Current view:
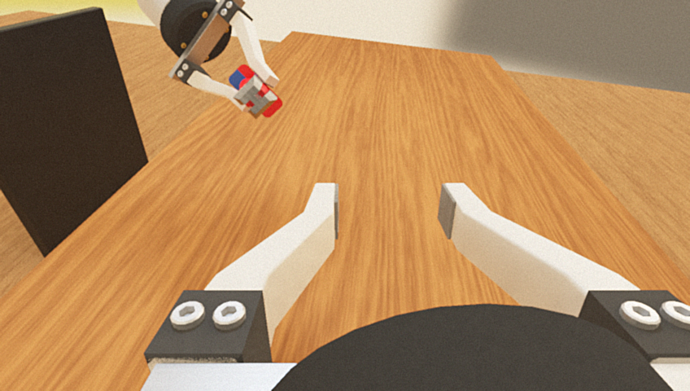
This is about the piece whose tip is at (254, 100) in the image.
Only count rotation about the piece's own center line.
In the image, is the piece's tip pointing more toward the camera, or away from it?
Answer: Toward

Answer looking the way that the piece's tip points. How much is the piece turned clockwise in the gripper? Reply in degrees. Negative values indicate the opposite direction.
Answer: -7

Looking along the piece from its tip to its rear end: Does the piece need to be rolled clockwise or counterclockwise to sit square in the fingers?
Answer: Counterclockwise

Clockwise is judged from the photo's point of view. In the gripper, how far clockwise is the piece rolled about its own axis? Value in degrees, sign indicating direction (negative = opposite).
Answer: 7
